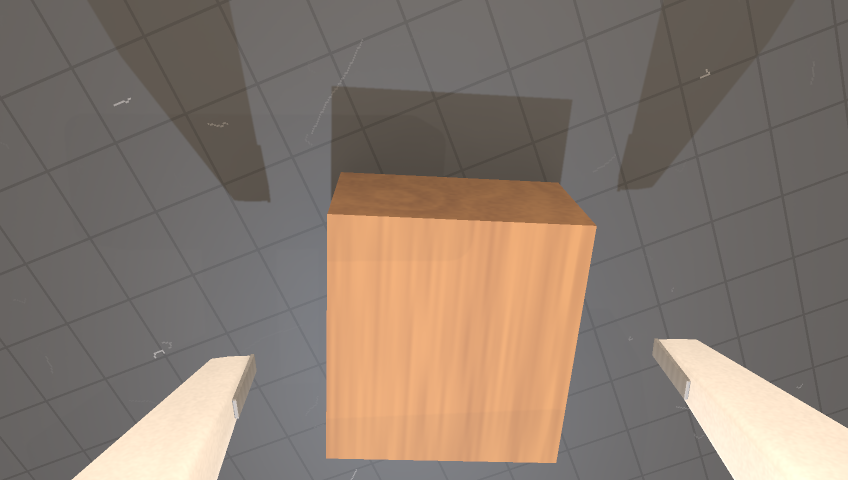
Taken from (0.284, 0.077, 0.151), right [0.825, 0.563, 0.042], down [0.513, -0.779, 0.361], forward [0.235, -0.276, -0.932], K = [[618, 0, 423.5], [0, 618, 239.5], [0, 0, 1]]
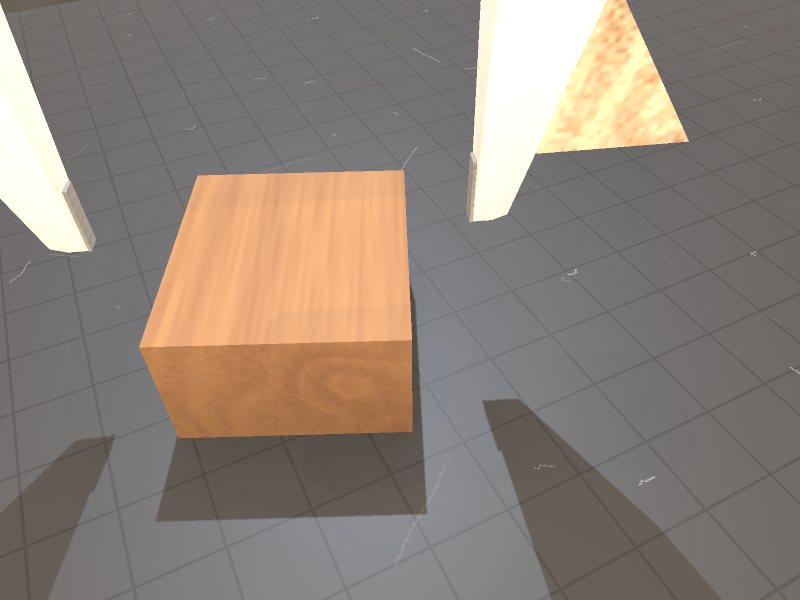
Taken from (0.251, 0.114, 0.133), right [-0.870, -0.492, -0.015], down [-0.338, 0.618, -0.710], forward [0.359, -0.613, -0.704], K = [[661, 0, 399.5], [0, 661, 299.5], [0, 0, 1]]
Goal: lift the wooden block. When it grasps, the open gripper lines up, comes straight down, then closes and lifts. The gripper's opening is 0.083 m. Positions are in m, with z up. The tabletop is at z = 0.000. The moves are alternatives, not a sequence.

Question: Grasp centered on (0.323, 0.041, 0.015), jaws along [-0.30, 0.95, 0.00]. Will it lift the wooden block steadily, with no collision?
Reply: No.

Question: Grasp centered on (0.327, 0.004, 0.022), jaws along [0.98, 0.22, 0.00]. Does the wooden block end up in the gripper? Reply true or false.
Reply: false

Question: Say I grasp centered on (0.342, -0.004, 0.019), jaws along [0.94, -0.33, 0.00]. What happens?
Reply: It slips out as the fingers close.

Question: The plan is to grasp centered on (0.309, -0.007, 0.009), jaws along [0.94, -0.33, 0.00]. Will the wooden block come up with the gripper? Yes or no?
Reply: No

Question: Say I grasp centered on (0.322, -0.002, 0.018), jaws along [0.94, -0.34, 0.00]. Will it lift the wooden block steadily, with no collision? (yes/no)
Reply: no
